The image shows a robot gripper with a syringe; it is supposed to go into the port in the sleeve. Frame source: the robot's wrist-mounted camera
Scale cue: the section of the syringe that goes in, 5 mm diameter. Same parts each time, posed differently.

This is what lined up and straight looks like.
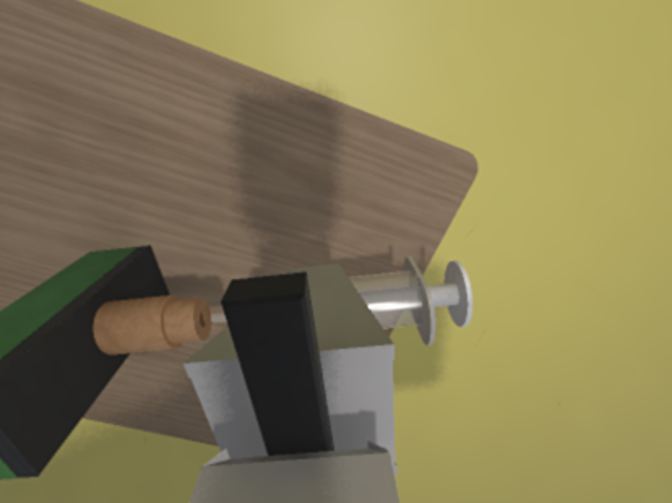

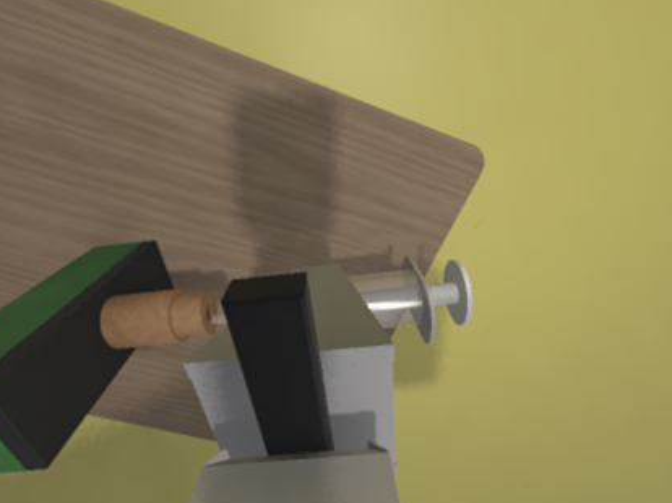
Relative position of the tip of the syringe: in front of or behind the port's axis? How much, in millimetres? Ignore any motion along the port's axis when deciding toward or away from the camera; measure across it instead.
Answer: in front, 0.2 mm
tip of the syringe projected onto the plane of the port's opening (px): [210, 319]
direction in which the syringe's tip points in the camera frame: [-0.99, 0.11, 0.04]
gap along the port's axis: 1.1 mm

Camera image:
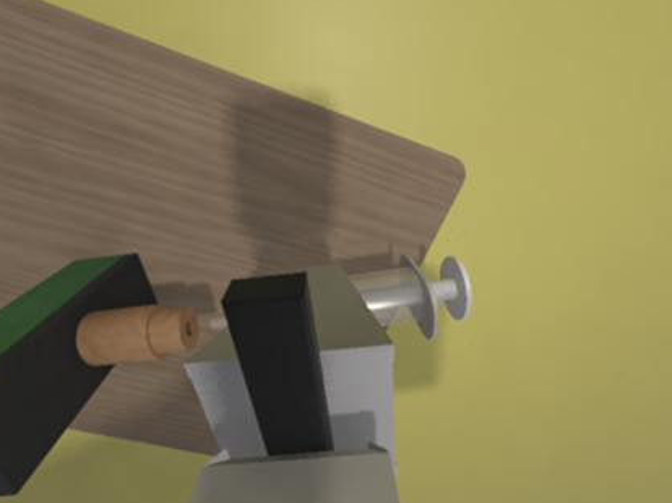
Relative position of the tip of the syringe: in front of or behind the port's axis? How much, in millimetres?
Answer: in front, 0.7 mm
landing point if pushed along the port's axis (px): [188, 325]
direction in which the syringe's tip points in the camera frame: [-0.99, 0.14, -0.01]
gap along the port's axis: 9.3 mm

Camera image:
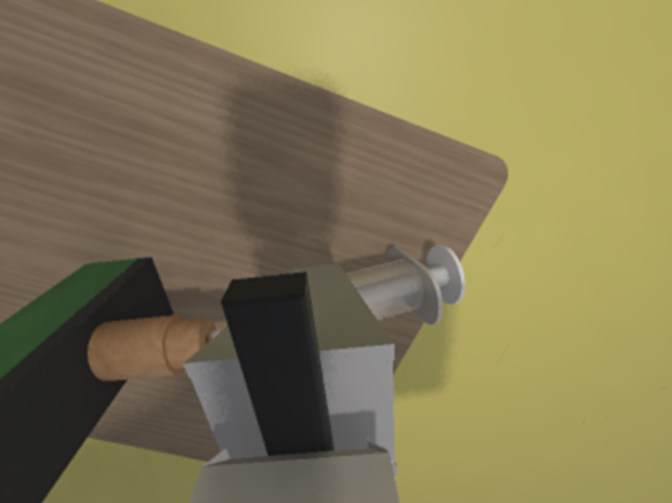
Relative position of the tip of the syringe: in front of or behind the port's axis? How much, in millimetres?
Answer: behind, 2.2 mm
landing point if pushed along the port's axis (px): [211, 336]
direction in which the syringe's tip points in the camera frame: [-0.96, 0.24, -0.17]
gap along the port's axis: 0.7 mm

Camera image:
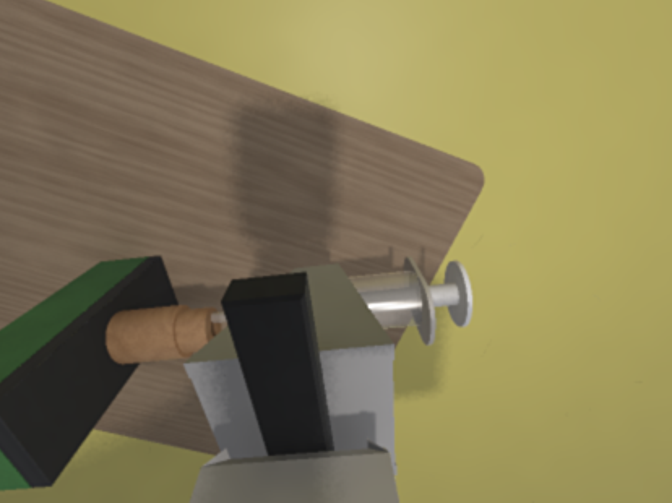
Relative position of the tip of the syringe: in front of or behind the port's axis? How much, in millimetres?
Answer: in front, 1.7 mm
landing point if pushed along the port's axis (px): [211, 318]
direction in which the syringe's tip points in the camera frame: [-0.99, 0.10, 0.06]
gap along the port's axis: 0.6 mm
